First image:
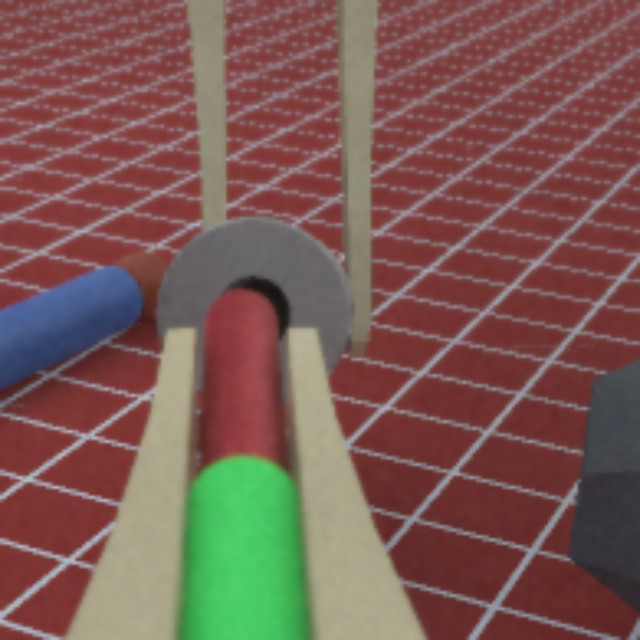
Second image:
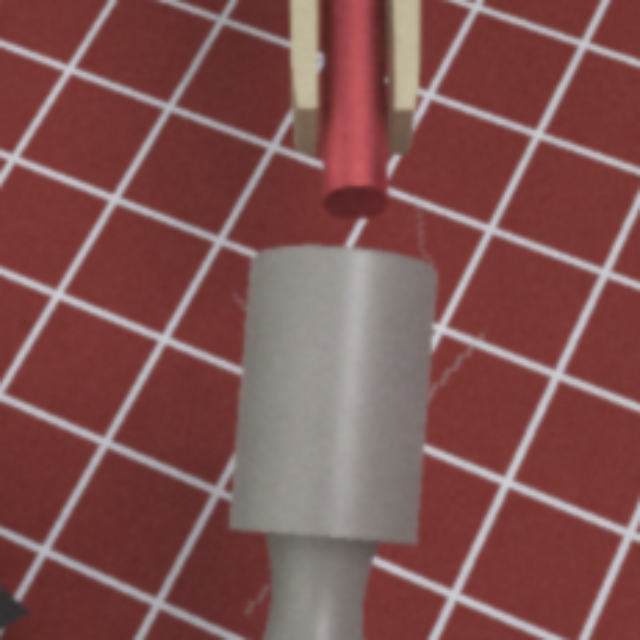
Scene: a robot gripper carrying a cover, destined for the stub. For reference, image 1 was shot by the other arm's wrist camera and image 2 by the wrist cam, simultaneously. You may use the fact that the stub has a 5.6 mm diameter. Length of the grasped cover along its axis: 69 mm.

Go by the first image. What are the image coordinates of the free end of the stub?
[241, 323]
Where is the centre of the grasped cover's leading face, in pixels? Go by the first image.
[253, 314]
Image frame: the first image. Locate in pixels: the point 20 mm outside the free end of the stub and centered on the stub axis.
[240, 248]
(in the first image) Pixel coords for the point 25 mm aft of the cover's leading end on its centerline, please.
[271, 308]
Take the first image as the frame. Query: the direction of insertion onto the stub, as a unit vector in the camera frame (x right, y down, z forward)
[0.00, 0.25, -0.97]
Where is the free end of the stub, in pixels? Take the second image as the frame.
[355, 202]
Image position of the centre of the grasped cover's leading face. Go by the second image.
[344, 265]
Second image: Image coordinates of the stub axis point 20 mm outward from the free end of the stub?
[357, 422]
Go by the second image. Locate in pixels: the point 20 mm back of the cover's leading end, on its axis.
[325, 503]
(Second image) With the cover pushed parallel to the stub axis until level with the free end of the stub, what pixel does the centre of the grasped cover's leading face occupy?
[344, 209]
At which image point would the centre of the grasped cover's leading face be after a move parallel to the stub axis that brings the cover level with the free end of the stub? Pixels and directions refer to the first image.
[253, 336]
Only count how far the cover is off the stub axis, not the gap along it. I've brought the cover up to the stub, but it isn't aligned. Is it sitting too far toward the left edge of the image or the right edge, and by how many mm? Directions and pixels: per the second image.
The left edge, 1.0 mm
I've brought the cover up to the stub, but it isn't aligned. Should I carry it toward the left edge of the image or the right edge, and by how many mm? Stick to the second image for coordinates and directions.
The right edge, 1.0 mm
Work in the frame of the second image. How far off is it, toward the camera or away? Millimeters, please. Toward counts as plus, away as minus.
-1.0 mm
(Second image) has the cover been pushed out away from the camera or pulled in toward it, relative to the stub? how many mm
pushed out away from the camera, 1.0 mm
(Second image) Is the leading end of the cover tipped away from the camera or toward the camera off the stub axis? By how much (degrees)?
17.7 degrees toward
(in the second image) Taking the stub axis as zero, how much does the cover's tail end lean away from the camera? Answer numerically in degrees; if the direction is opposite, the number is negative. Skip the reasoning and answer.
17.7
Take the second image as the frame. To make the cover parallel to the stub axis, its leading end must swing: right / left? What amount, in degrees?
5.0 degrees left
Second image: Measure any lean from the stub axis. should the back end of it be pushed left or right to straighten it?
right
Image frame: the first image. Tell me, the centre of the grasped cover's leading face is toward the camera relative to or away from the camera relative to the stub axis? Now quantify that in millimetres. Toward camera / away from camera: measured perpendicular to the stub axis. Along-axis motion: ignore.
1.0 mm away
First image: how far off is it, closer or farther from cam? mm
farther, 1.0 mm
